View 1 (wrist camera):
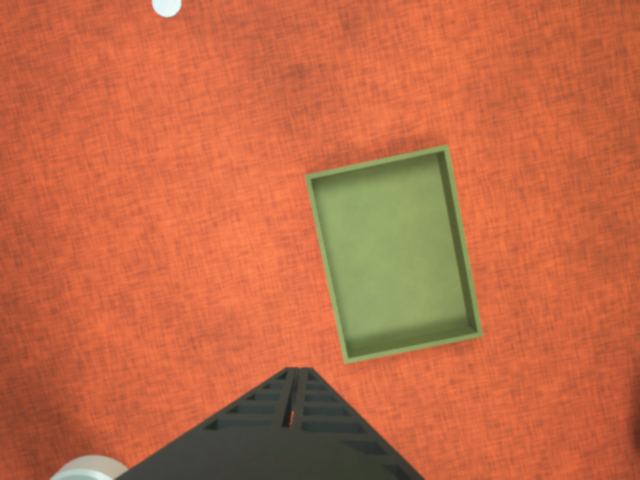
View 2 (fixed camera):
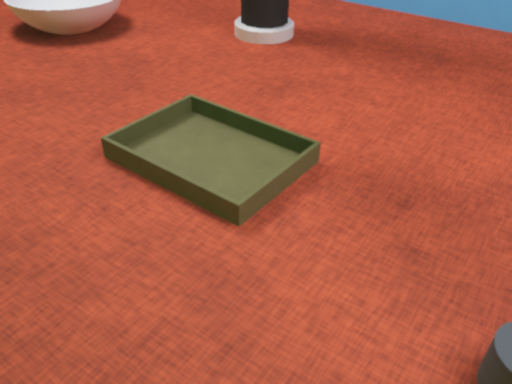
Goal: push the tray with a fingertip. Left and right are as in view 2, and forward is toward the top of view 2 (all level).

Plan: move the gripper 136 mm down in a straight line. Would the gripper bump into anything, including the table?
No
